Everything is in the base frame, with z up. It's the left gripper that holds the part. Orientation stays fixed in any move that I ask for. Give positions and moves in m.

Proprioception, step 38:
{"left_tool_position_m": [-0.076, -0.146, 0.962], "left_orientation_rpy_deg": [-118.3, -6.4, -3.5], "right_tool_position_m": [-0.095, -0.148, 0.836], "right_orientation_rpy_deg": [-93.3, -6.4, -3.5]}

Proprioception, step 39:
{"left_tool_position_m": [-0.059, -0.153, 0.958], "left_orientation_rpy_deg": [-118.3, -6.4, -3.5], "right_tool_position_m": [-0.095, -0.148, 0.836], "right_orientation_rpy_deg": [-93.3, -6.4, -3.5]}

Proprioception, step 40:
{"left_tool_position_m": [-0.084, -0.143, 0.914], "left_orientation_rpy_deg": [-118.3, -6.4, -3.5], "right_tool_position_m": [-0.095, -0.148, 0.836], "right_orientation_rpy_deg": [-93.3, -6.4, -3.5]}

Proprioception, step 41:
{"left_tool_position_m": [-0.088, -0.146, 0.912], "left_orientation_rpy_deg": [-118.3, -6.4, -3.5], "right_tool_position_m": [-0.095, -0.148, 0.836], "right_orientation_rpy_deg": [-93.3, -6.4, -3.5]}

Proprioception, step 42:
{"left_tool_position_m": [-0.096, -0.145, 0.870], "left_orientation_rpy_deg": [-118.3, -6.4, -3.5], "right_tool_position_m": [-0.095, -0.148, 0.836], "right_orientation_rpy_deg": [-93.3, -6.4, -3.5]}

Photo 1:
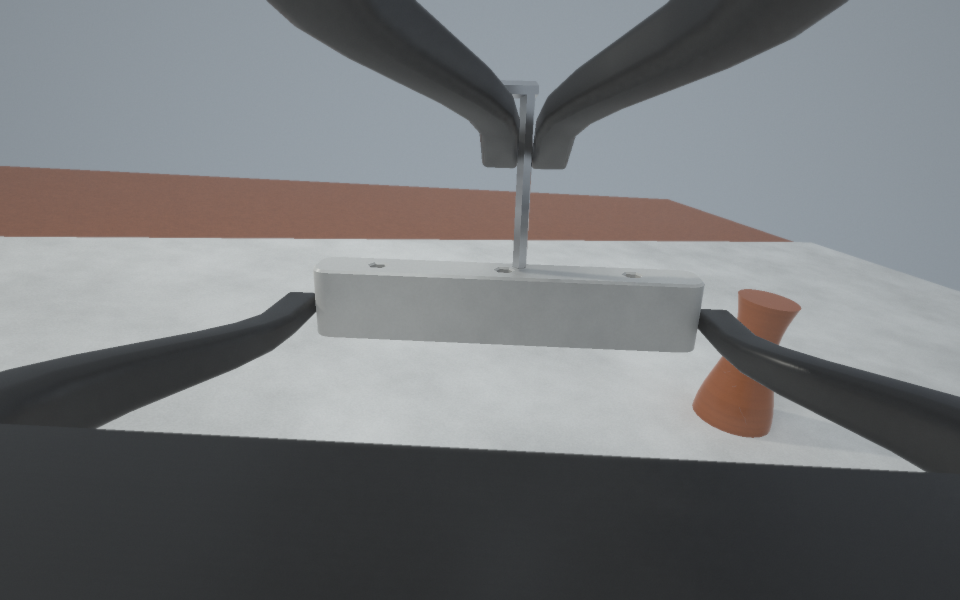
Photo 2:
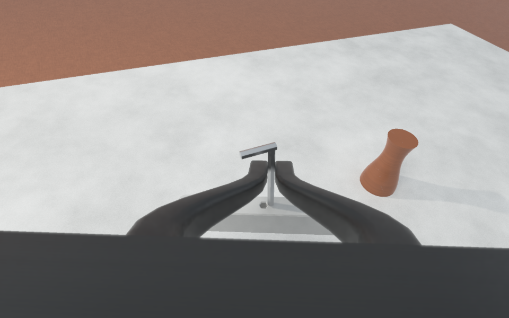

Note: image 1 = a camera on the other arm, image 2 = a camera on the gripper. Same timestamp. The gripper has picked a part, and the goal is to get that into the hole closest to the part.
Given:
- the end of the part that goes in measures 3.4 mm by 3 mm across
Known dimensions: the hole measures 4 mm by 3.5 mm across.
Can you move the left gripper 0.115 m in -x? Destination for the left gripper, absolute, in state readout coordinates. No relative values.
[-0.211, -0.145, 0.870]
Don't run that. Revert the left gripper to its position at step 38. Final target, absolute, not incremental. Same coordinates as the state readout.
[-0.076, -0.146, 0.962]
